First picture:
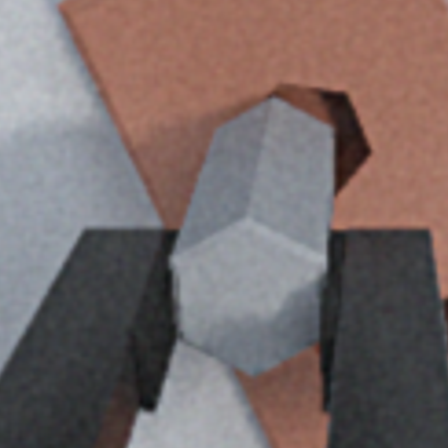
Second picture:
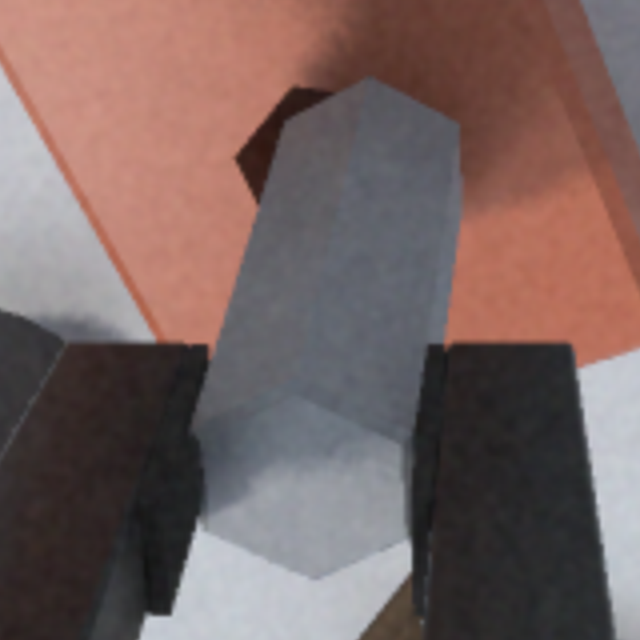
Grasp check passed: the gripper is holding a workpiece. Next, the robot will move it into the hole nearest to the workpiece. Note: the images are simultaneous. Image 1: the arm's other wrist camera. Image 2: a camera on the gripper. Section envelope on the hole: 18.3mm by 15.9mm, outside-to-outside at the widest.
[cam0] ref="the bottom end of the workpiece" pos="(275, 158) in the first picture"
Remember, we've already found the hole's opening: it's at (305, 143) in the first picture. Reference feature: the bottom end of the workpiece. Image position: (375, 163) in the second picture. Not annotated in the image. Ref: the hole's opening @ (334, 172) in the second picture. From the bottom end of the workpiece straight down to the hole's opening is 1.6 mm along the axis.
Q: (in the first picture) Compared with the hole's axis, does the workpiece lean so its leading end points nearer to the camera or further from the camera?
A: Further
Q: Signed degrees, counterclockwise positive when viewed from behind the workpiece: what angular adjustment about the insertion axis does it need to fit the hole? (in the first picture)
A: +21
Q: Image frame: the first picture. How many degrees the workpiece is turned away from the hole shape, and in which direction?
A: 21° clockwise
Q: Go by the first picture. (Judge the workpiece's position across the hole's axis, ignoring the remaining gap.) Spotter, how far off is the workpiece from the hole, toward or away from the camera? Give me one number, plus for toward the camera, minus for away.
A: -2.7 mm
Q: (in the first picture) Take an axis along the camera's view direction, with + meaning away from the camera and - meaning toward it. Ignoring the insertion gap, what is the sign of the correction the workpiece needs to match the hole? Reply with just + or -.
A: -
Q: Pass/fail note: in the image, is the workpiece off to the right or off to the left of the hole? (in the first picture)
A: Off to the left
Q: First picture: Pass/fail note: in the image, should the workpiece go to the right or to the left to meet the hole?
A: To the right
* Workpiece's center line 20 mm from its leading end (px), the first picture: (266, 208)
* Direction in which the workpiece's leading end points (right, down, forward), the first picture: [-0.03, -0.36, 0.93]
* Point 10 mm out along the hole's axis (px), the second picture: (323, 224)
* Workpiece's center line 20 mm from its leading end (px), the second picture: (350, 277)
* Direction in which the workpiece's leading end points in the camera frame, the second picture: [0.03, -0.56, 0.83]
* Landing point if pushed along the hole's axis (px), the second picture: (376, 155)
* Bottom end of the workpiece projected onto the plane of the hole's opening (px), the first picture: (276, 155)
